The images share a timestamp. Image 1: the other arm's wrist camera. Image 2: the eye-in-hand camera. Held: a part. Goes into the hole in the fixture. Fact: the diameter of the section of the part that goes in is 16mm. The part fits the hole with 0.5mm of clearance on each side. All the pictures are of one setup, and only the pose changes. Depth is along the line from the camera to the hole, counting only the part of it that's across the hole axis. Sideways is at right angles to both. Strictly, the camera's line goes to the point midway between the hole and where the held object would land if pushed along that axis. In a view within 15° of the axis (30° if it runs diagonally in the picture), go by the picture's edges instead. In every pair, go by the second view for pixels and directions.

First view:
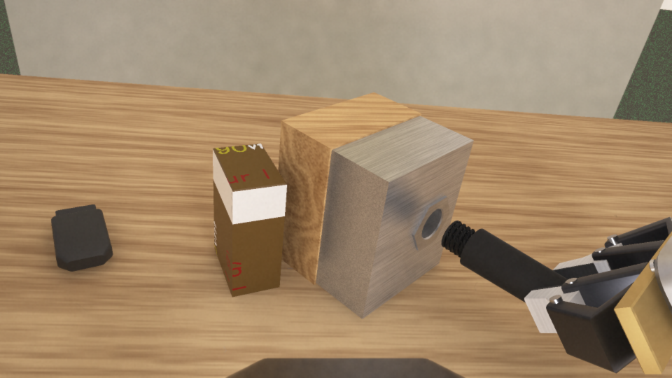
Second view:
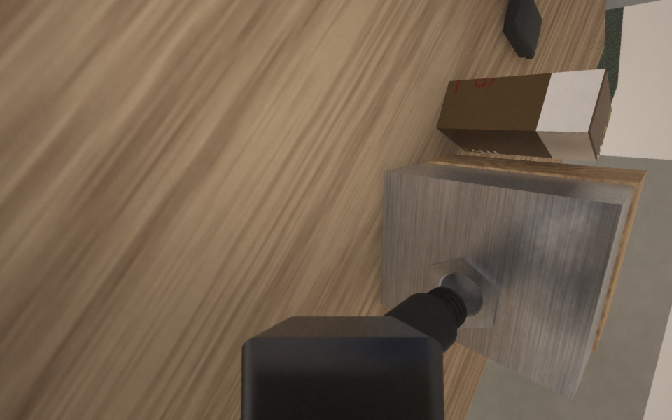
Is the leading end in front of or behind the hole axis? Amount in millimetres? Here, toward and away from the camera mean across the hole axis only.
0 mm
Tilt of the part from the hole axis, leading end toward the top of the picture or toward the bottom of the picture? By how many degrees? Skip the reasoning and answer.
0 deg
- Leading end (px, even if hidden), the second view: (447, 305)

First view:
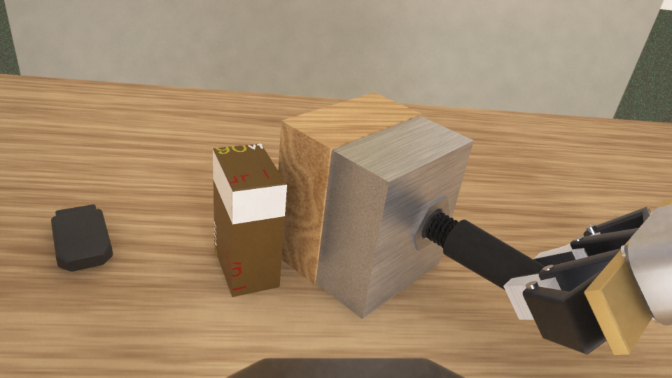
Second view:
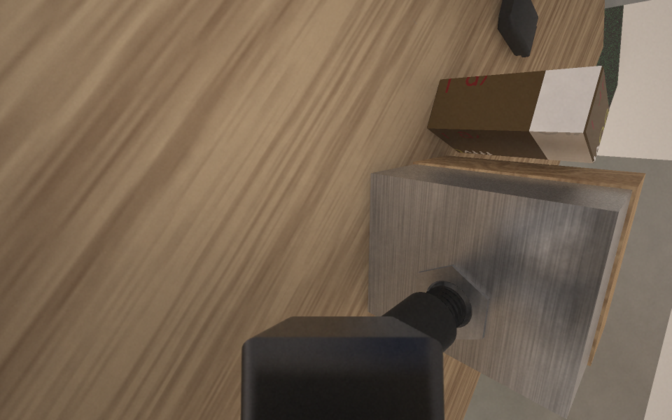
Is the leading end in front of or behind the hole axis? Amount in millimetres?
0 mm
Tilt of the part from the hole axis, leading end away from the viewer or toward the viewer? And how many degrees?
0 deg
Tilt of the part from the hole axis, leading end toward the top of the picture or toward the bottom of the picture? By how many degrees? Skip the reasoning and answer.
0 deg
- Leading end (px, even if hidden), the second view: (447, 304)

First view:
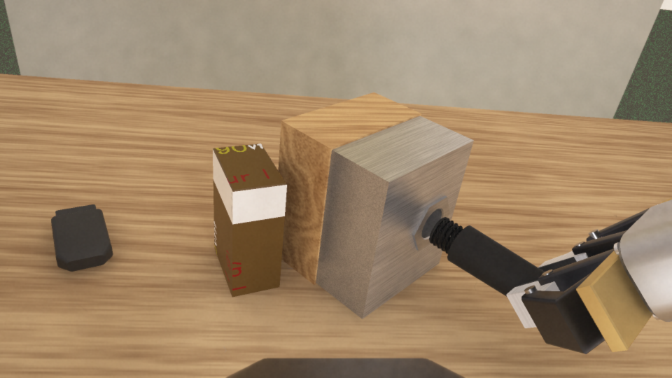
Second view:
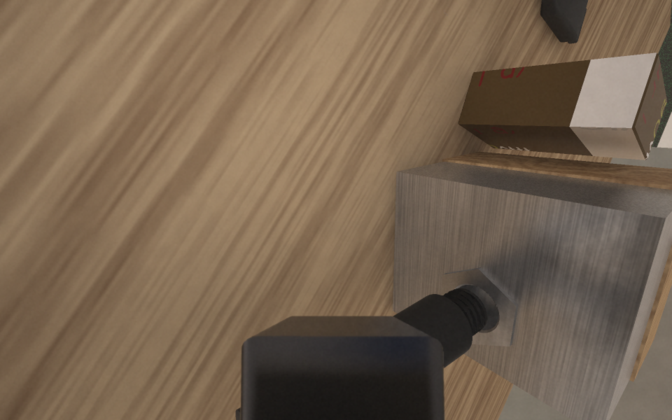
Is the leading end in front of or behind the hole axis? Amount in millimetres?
In front, 1 mm
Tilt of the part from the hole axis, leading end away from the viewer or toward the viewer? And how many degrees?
Toward, 2 deg
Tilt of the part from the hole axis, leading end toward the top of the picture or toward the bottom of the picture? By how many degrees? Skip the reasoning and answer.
Down, 1 deg
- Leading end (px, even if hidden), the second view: (467, 308)

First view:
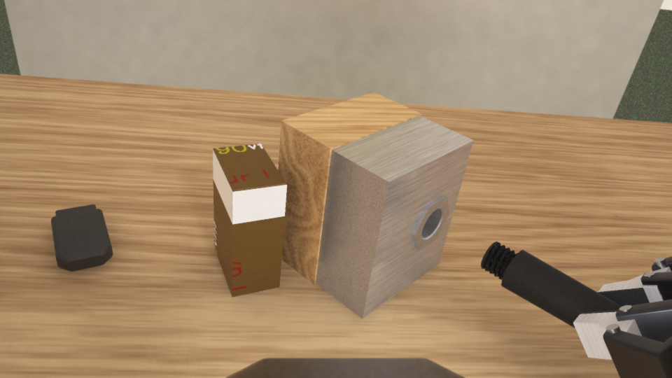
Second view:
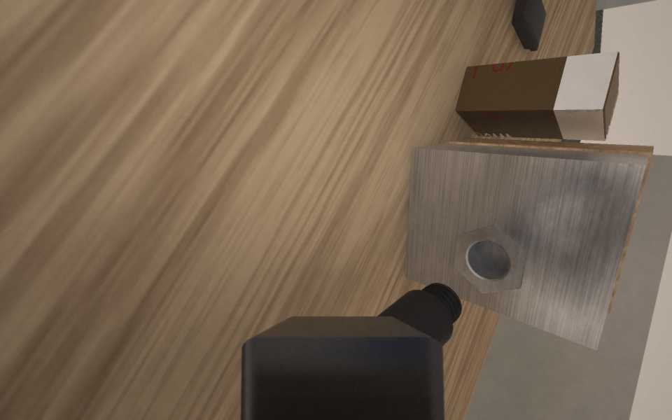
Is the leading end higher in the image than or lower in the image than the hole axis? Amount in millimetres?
Lower, 8 mm
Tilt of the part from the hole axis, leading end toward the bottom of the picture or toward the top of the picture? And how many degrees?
Up, 1 deg
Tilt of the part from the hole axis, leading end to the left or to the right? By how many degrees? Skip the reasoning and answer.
0 deg
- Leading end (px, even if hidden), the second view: (442, 301)

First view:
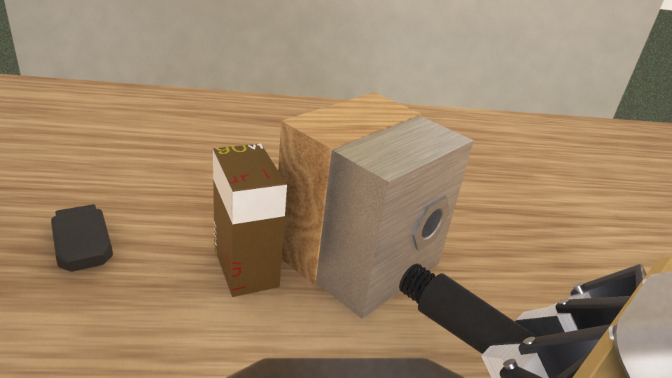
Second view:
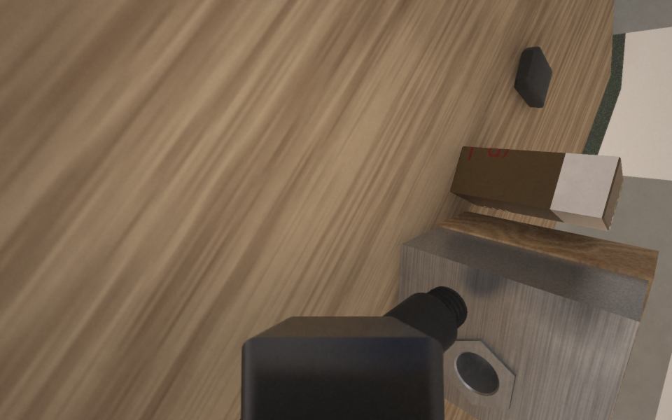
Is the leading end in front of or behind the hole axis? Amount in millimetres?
In front, 25 mm
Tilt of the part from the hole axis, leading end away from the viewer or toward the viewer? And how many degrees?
0 deg
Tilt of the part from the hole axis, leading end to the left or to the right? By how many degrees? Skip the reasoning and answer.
0 deg
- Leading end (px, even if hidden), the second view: (447, 305)

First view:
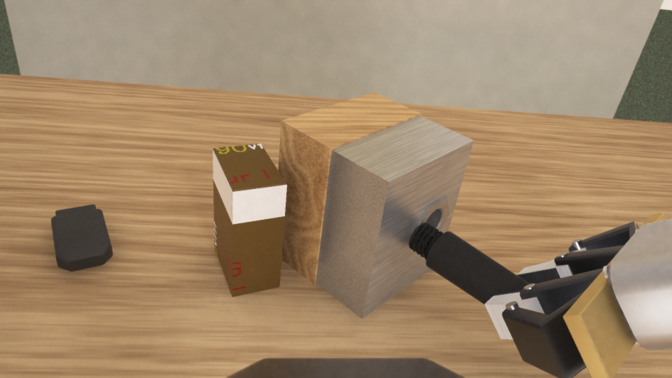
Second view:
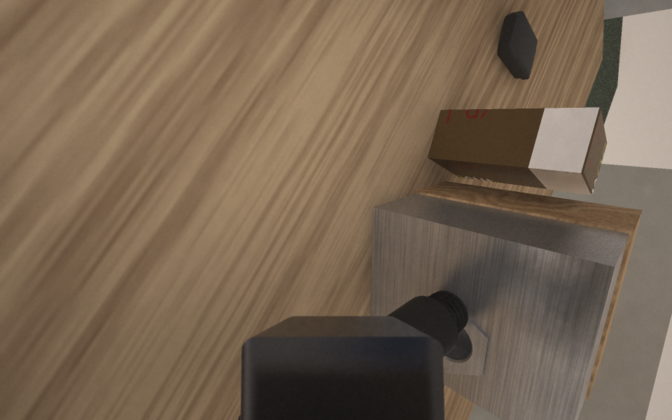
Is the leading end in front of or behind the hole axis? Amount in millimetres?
In front, 10 mm
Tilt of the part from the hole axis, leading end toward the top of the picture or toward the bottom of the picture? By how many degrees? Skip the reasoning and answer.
Down, 2 deg
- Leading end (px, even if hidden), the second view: (448, 310)
